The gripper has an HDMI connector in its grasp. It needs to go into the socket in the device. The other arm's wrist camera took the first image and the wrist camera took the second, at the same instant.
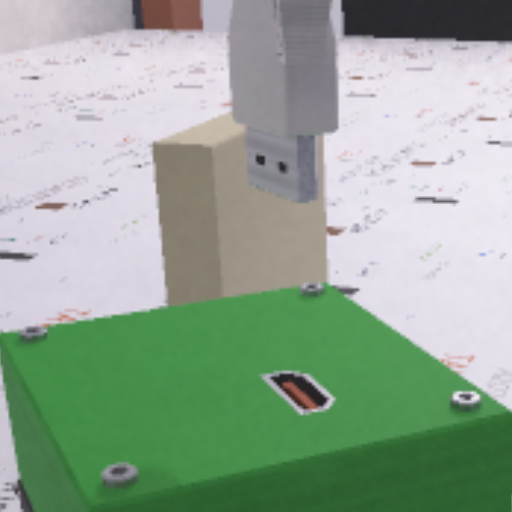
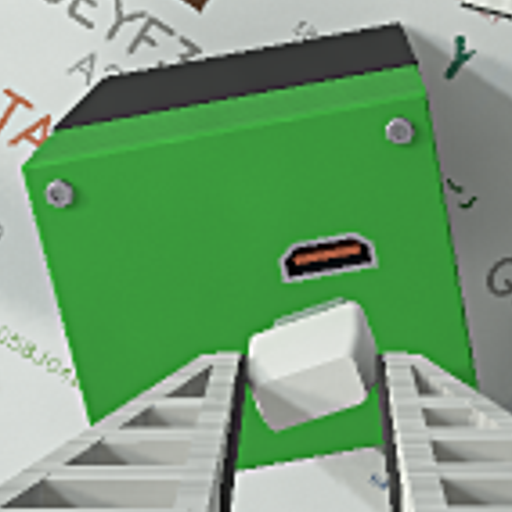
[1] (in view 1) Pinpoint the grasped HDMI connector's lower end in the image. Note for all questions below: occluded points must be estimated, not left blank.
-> (286, 192)
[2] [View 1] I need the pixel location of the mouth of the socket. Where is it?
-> (300, 390)
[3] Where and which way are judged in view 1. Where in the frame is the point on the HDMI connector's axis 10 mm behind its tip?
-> (283, 119)
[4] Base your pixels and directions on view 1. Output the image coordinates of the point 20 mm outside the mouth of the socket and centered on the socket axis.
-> (295, 262)
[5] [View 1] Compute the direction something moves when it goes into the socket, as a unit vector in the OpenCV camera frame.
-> [0.00, 0.90, 0.43]
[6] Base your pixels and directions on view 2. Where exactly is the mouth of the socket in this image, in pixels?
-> (327, 256)
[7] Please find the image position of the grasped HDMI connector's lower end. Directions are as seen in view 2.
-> (314, 321)
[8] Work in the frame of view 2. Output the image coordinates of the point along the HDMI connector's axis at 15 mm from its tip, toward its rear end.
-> (312, 359)
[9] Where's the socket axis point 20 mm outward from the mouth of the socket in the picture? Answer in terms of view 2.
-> (327, 296)
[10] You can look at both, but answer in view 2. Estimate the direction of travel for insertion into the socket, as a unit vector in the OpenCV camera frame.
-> [-0.04, -0.26, 0.96]
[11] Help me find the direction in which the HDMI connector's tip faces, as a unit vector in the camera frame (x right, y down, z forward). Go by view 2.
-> [-0.03, -0.25, 0.97]
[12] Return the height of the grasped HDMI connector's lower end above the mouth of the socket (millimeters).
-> 29.6 mm
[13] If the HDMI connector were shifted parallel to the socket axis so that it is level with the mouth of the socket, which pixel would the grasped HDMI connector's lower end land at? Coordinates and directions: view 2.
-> (315, 258)
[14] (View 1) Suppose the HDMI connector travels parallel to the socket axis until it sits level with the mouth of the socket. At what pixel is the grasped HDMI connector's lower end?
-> (295, 386)
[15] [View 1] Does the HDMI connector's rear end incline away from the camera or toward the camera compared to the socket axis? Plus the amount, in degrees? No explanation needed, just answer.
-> away, 0.6 degrees
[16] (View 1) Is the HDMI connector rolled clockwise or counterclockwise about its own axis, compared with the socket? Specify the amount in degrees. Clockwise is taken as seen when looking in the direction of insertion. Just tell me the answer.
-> counterclockwise, 9.1 degrees
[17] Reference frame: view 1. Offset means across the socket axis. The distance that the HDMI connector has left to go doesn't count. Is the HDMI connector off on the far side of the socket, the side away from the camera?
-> Yes
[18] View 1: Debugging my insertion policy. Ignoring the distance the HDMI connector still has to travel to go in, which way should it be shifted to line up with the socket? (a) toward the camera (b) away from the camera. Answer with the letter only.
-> a
